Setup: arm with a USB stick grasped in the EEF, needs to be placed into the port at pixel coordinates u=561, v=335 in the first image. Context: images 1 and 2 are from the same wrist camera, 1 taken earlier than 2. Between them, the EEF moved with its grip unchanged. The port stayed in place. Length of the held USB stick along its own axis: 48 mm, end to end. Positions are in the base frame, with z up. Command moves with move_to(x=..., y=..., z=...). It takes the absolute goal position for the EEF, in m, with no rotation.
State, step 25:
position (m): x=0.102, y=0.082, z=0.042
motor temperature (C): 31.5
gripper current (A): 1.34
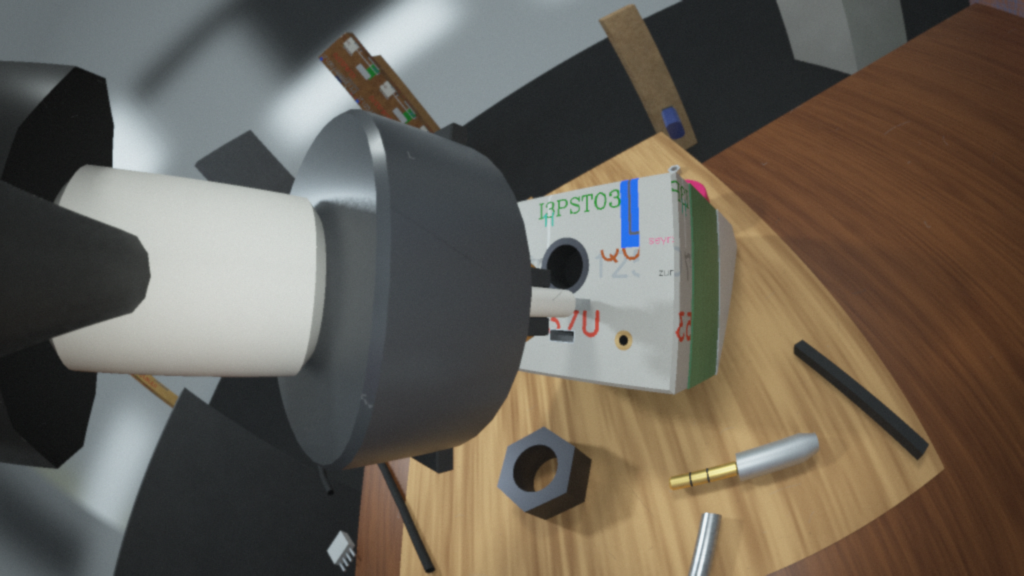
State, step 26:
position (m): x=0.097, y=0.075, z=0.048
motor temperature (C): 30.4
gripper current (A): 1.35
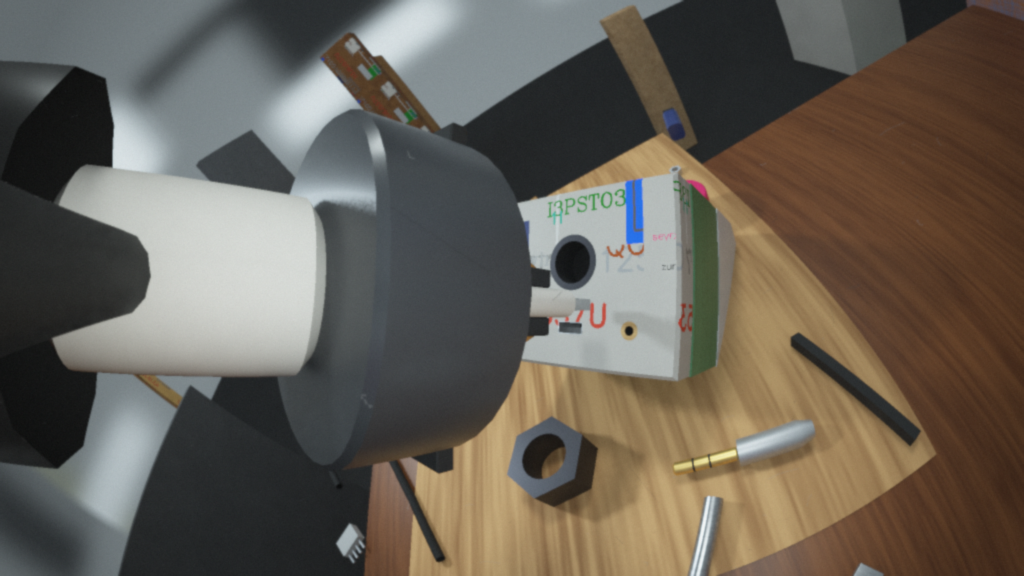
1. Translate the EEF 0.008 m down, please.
move_to(x=0.097, y=0.075, z=0.040)

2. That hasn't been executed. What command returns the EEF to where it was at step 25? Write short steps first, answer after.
Now at x=0.097, y=0.075, z=0.048
Move by x=0.005, y=0.007, z=-0.006
x: 0.097 + 0.005 = 0.102
y: 0.075 + 0.007 = 0.082
z: 0.048 - 0.006 = 0.042
Final answer: move_to(x=0.102, y=0.082, z=0.042)
